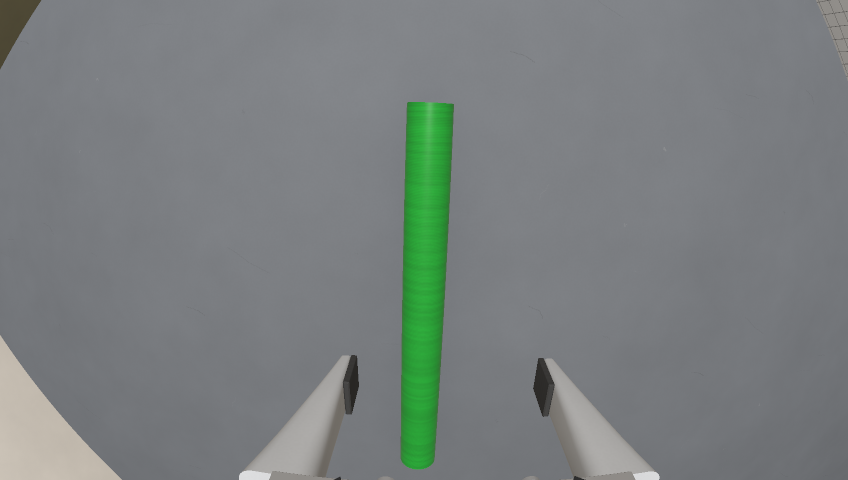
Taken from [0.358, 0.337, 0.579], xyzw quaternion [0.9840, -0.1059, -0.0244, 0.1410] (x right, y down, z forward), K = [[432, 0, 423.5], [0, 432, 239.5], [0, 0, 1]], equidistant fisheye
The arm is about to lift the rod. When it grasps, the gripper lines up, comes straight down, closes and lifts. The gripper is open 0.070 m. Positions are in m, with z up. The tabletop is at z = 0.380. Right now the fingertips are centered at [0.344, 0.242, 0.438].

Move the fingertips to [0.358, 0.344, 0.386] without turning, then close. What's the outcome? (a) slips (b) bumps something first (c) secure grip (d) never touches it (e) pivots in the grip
c

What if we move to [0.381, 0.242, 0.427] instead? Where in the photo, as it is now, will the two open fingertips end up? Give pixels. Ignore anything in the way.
[450, 341] and [612, 339]

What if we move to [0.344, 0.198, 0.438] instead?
[386, 448] and [543, 448]

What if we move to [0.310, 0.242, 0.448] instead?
[274, 395] and [453, 405]

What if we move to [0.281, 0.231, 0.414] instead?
[251, 376] and [392, 387]

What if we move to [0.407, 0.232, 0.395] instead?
[505, 315] and [636, 313]

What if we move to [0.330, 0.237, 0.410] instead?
[343, 350] and [496, 354]

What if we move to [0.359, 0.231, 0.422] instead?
[404, 364] and [562, 364]

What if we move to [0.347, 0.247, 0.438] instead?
[362, 358] and [541, 360]
